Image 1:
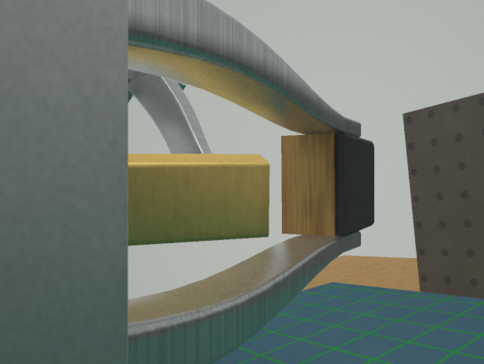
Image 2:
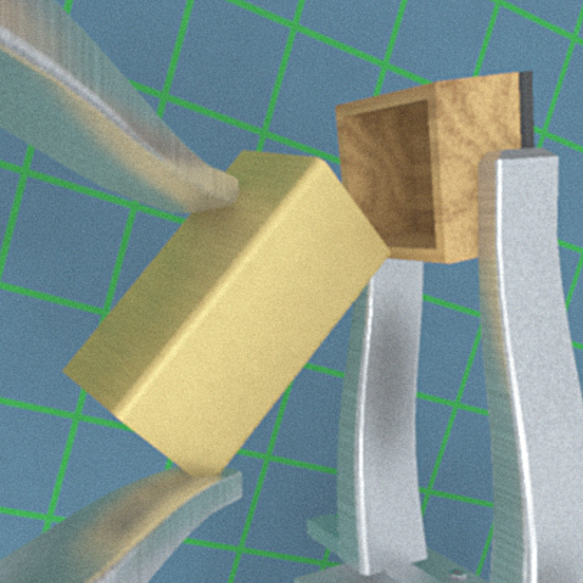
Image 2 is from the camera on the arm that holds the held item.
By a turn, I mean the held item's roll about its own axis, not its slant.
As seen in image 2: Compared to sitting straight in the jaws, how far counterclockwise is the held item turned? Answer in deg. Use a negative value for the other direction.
-24.4
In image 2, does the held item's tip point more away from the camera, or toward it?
Away
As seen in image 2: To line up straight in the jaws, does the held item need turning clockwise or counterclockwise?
Counterclockwise
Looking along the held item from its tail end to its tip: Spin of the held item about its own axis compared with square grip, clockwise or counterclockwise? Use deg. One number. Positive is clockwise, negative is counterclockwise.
24.4
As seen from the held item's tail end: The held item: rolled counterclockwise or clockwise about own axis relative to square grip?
Clockwise
